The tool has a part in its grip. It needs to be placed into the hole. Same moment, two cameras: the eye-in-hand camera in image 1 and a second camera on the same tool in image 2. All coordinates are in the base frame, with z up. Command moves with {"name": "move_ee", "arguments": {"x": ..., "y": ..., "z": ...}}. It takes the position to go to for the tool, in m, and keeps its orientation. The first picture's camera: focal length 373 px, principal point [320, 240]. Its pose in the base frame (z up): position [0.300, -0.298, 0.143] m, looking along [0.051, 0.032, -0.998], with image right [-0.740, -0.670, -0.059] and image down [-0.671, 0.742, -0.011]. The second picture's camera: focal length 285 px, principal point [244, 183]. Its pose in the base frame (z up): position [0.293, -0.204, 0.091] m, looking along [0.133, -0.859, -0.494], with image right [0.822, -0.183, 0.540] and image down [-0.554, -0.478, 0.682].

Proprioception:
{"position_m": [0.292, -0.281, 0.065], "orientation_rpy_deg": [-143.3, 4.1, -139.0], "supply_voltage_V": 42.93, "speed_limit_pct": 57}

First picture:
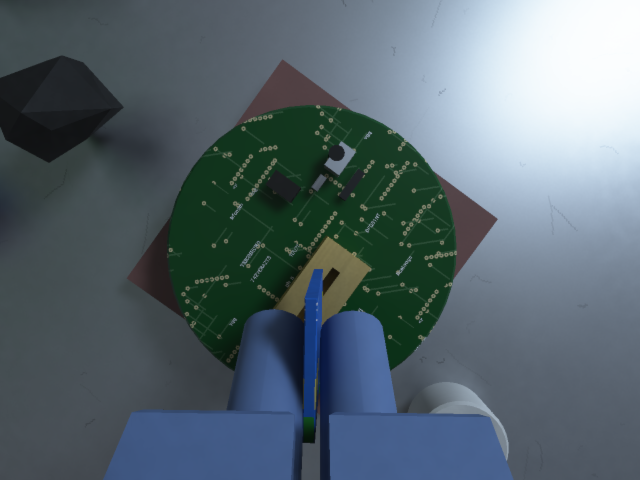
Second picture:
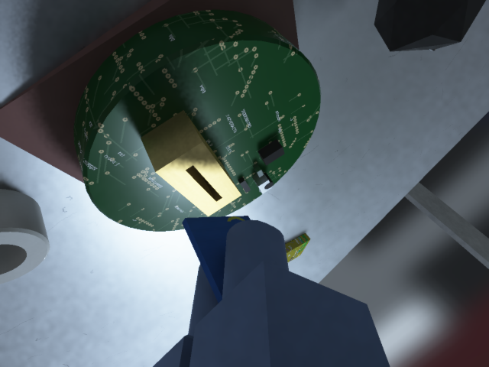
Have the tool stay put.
{"name": "move_ee", "arguments": {"x": 0.292, "y": -0.281, "z": 0.065}}
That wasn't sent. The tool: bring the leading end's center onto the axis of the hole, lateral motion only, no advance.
{"name": "move_ee", "arguments": {"x": 0.294, "y": -0.280, "z": 0.065}}
